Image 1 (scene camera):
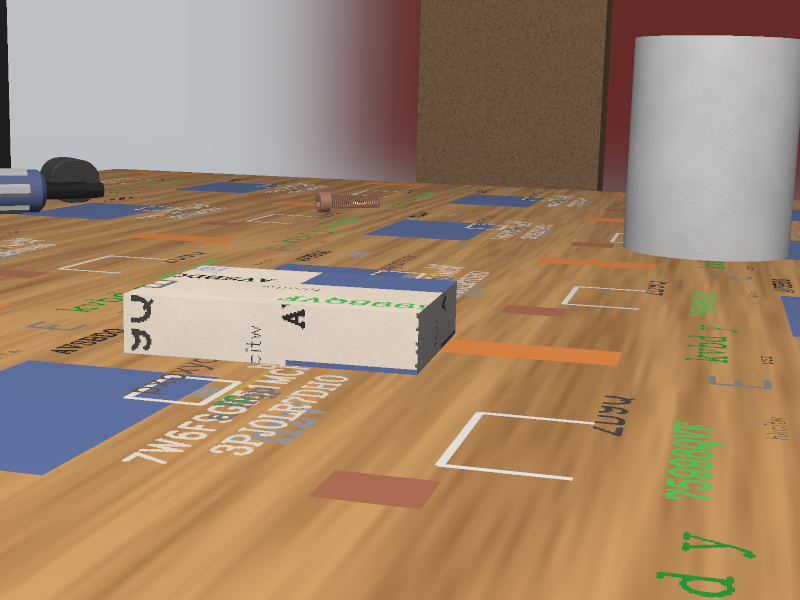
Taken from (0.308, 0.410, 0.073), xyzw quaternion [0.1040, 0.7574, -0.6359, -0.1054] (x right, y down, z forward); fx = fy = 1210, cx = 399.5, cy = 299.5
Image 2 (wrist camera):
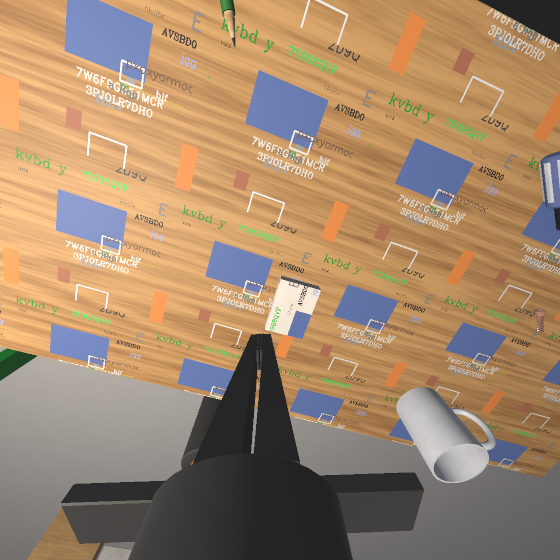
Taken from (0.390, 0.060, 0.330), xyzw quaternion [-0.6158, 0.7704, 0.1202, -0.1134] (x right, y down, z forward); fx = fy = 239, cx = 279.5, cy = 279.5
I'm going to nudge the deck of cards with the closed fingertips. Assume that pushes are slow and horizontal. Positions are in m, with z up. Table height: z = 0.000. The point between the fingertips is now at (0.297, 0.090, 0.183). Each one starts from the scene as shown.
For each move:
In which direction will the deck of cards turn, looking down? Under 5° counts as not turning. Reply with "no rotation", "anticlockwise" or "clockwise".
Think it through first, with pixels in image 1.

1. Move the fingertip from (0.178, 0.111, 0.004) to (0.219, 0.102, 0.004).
Center of mass: (299, 314)
Path: (529, 353) to (375, 351)
Looking along the push, its line passes 0.030 m left of the center of mass.
Pushing on the left turns it clockwise.
Answer: clockwise

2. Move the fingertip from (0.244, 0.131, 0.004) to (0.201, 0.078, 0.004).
Center of mass: (299, 314)
Path: (310, 379) to (415, 331)
Looking along the push, its line passes 0.032 m right of the center of mass.
Pushing on the right turns it counterclockwise.
Answer: anticlockwise

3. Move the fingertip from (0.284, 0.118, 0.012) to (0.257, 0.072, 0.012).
Center of mass: (299, 314)
Path: (139, 345) to (218, 308)
Looking along the push, its line passes 0.019 m left of the center of mass.
Pushing on the left turns it clockwise.
Answer: clockwise

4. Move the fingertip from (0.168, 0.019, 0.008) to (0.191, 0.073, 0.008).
Center of mass: (299, 314)
Path: (454, 285) to (442, 315)
Looking along the push, its line passes 0.041 m left of the center of mass.
Pushing on the left turns it clockwise.
Answer: clockwise

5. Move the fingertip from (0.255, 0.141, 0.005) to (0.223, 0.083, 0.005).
Center of mass: (299, 314)
Path: (275, 387) to (347, 334)
Looking along the push, its line passes 0.017 m right of the center of mass.
Pushing on the right turns it counterclockwise.
Answer: anticlockwise
